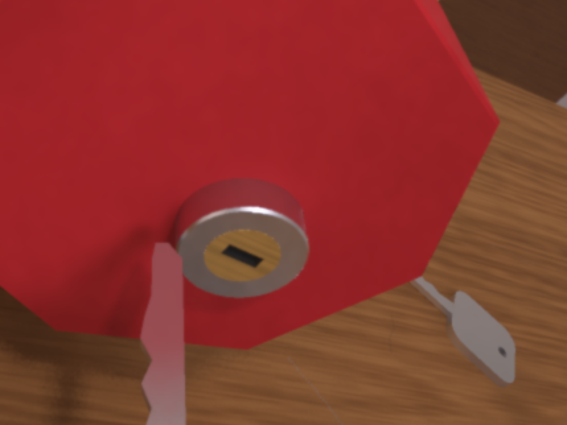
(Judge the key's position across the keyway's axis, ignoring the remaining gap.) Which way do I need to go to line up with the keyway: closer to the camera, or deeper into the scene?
Deeper into the scene.

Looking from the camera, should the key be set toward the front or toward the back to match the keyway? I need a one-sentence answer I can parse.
It should be set toward the back.

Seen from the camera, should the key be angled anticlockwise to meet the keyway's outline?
No

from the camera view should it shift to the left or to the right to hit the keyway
to the right

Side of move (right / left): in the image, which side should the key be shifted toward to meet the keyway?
Right
